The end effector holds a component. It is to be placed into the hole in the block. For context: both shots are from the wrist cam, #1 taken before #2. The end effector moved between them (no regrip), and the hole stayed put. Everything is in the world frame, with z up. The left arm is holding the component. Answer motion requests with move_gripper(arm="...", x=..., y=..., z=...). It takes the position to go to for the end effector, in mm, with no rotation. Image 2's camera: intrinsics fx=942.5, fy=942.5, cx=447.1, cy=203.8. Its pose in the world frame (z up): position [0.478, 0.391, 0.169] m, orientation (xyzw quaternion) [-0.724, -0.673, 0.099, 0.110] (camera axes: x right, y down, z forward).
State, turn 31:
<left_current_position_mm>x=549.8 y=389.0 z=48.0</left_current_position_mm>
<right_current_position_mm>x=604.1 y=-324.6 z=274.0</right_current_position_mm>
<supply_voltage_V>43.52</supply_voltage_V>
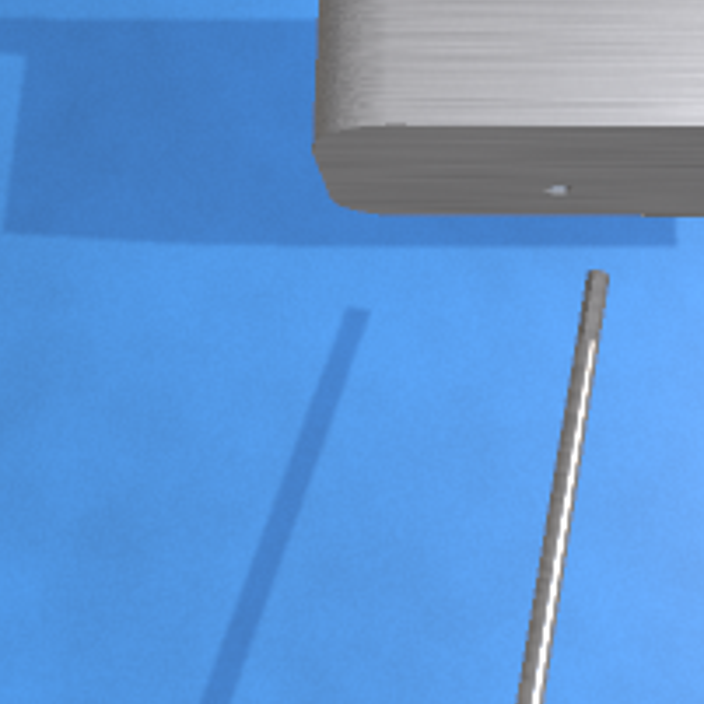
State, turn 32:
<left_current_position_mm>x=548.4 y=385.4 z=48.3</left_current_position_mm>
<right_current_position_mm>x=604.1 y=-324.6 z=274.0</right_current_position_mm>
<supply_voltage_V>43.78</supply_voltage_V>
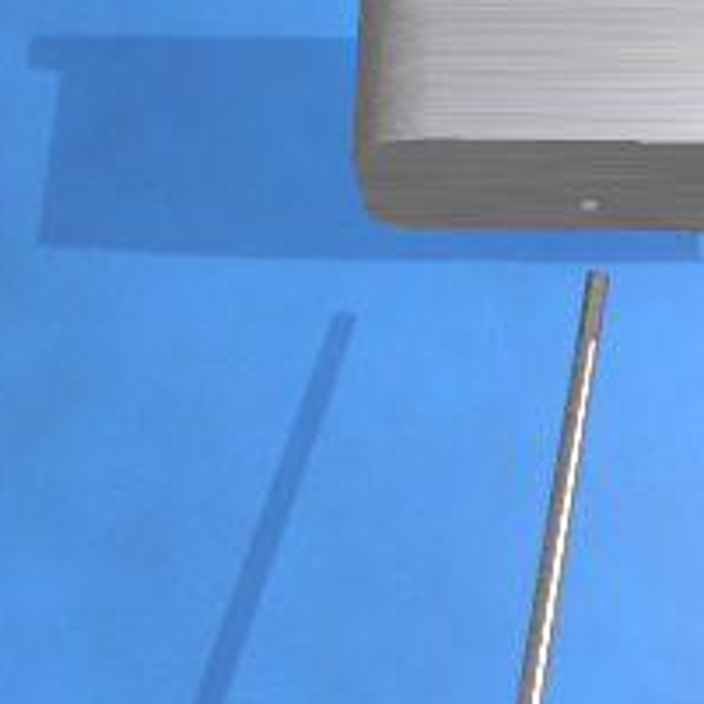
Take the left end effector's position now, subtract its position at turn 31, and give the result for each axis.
x=-1.4 y=-3.6 z=0.3
